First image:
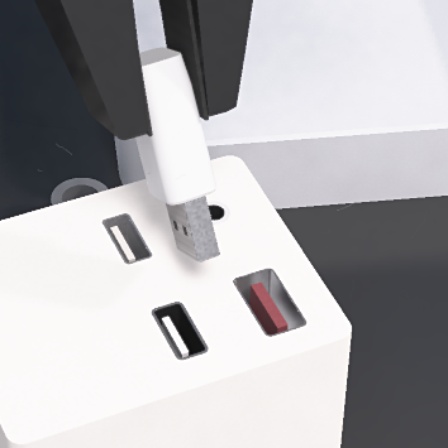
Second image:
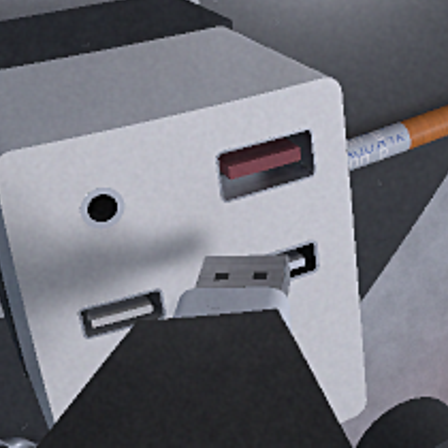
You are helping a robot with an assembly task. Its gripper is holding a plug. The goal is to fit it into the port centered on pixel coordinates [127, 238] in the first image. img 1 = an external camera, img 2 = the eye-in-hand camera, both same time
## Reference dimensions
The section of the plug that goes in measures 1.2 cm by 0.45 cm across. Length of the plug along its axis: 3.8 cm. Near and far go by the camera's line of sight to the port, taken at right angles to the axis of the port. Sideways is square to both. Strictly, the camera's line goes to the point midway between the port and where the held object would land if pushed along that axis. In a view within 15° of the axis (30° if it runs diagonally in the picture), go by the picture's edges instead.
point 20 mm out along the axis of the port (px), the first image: x=125, y=163
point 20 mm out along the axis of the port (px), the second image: x=166, y=383
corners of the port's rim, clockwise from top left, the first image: x=103, y=221, x=126, y=214, x=151, y=256, x=127, y=263
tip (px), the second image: x=247, y=267
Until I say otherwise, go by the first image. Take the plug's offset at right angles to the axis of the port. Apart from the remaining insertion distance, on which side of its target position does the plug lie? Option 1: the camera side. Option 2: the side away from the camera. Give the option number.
1
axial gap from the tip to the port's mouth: 9.3 mm
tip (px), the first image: x=198, y=253
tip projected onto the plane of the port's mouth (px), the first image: x=198, y=287
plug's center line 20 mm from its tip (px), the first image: x=173, y=151
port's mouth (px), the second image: x=122, y=313
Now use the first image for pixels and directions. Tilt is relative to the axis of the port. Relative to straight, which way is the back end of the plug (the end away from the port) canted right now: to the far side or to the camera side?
Far side
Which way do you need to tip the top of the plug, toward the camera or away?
toward
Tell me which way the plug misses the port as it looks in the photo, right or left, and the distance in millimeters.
Right, 13.6 millimeters
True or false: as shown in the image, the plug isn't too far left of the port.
True
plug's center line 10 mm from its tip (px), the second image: x=238, y=306
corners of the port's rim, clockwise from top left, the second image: x=80, y=310, x=159, y=289, x=164, y=316, x=86, y=337
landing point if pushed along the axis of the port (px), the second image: x=223, y=242
